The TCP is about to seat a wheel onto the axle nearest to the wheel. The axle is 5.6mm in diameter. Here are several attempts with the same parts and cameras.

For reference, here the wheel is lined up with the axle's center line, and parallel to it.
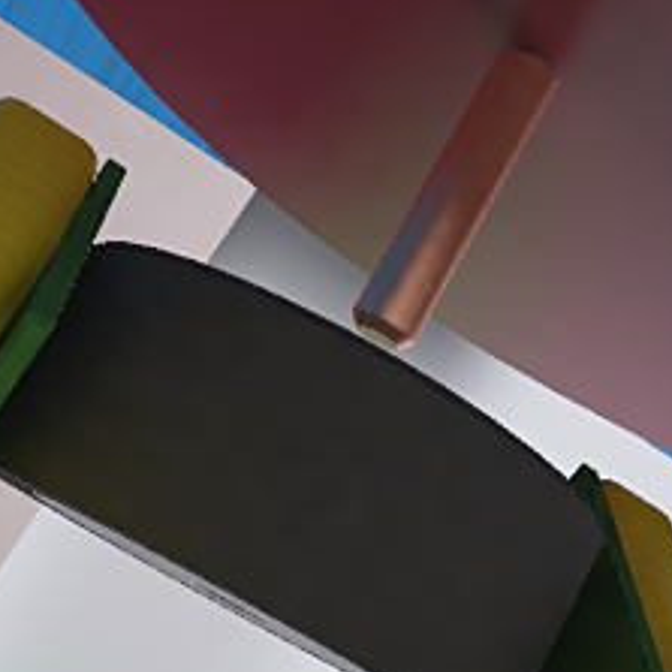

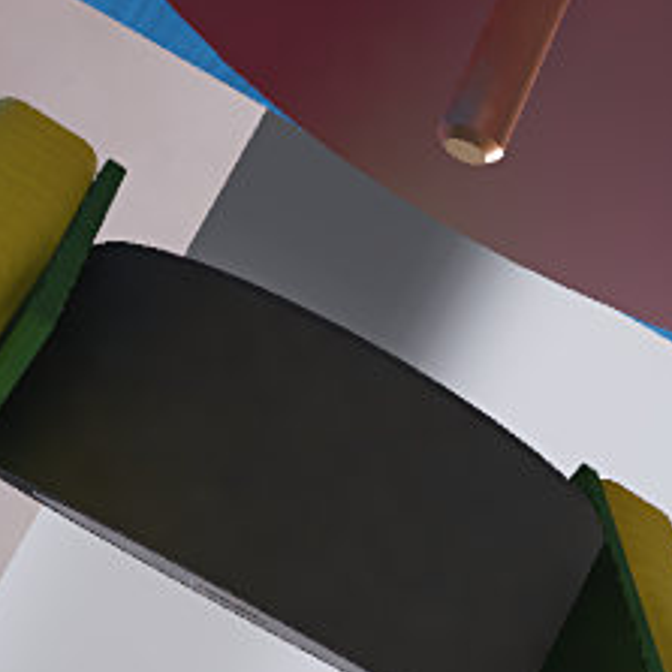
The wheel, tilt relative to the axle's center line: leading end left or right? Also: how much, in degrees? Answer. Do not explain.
Right, 5°
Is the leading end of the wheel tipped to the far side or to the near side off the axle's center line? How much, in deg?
Near side, 2°
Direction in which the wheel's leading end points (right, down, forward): [0.47, -0.85, 0.25]

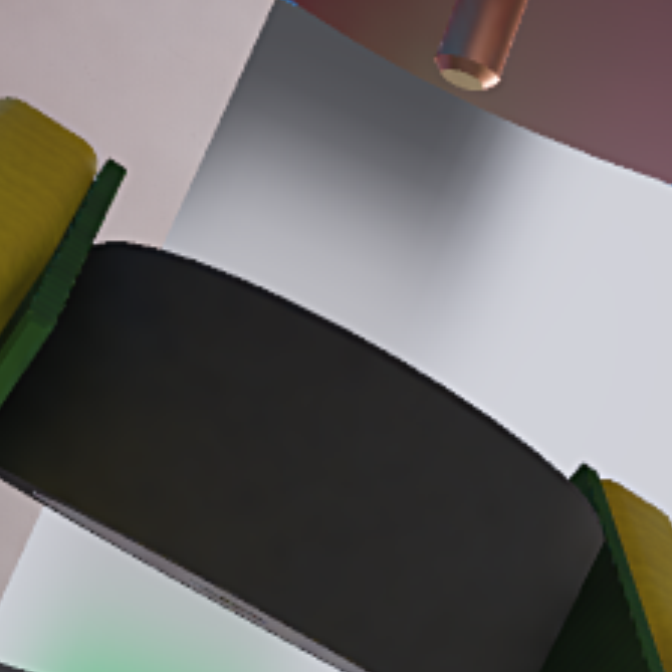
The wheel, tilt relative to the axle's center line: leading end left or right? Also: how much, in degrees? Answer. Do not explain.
Right, 9°
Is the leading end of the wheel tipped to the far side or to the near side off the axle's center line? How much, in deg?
Far side, 5°
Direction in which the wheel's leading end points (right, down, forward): [0.47, -0.85, 0.25]

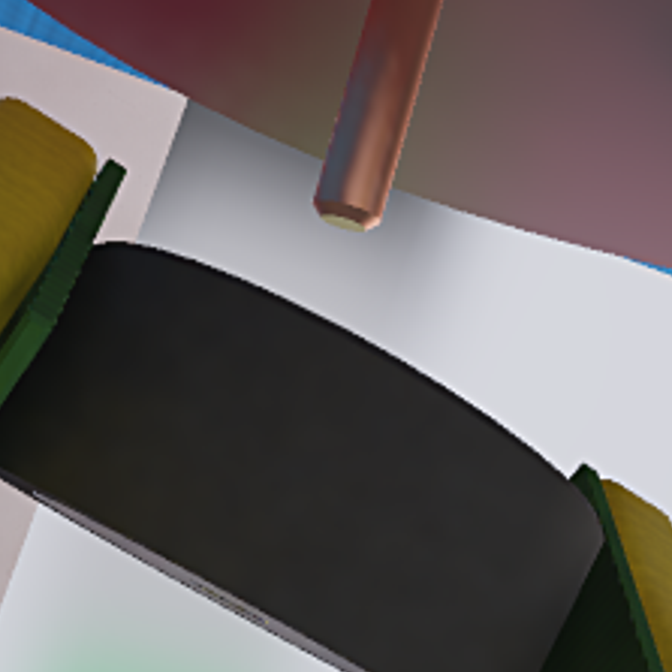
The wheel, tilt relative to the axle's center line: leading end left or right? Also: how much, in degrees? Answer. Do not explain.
Right, 13°
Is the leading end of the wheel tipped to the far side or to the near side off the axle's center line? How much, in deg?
Far side, 4°
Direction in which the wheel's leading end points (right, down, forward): [0.47, -0.85, 0.25]

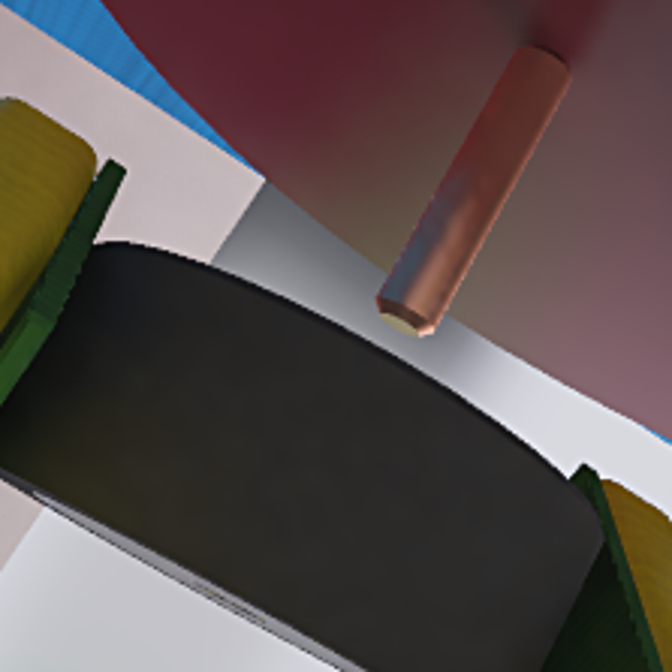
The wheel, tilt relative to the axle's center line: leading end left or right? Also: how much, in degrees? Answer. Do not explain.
0°
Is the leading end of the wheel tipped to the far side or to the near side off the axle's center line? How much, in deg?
0°
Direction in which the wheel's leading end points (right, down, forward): [0.47, -0.85, 0.25]

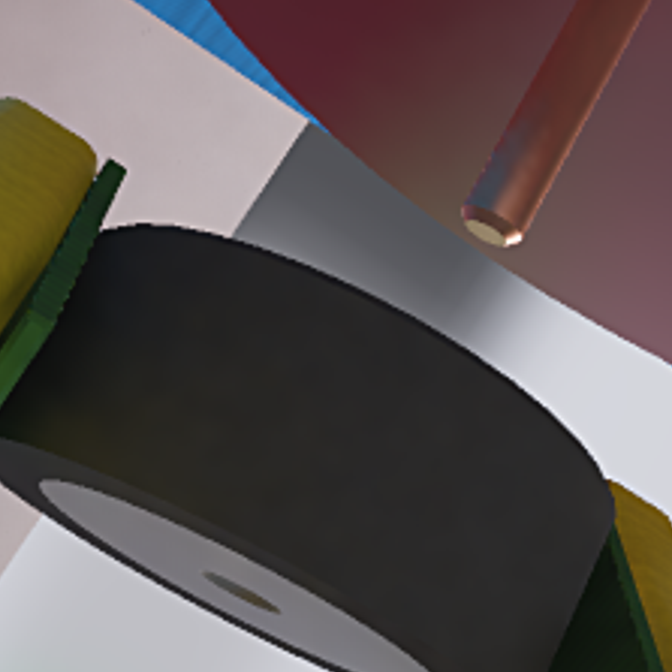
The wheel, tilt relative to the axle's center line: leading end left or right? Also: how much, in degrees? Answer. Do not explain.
Left, 1°
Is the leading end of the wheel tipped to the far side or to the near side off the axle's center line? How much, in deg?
Far side, 5°
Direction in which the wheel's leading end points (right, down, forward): [0.43, -0.84, 0.33]

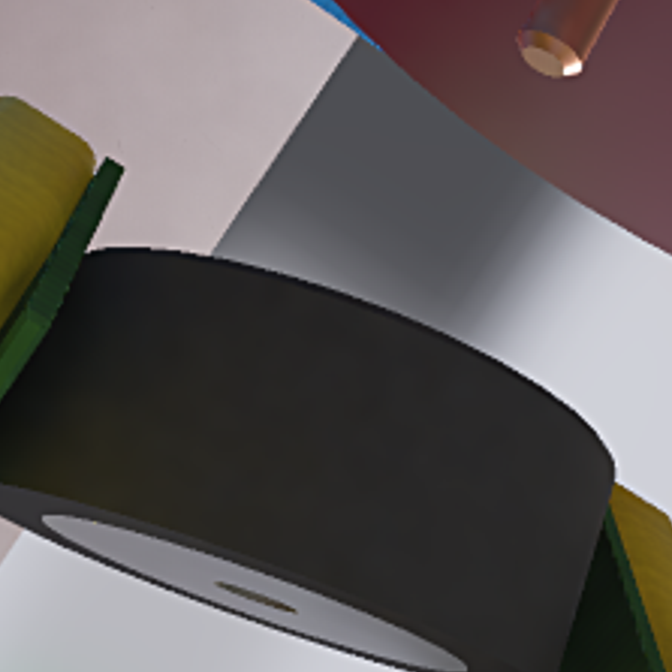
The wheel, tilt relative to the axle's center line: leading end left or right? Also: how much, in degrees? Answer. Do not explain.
Left, 9°
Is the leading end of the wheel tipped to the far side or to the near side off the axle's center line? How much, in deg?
Far side, 3°
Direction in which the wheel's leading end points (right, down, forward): [0.32, -0.90, 0.29]

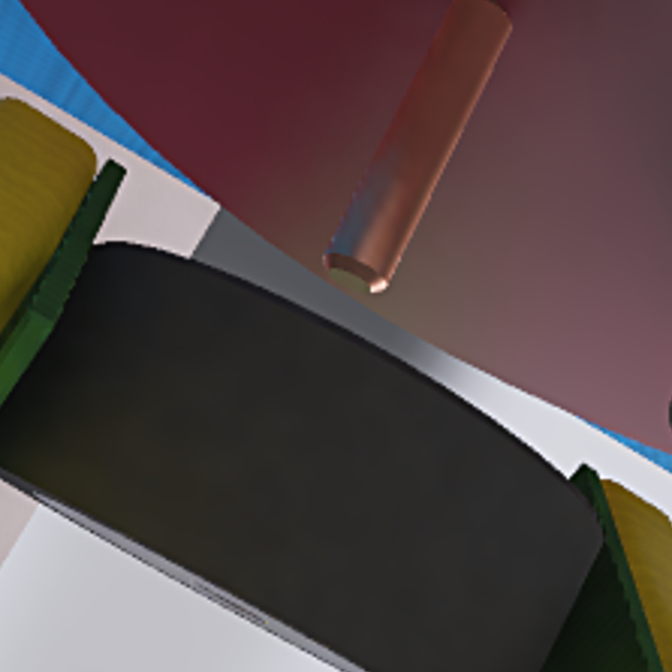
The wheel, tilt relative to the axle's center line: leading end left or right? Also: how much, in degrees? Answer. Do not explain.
Right, 3°
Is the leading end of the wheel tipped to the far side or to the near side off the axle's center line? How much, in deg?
Near side, 4°
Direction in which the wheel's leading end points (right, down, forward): [0.47, -0.85, 0.25]
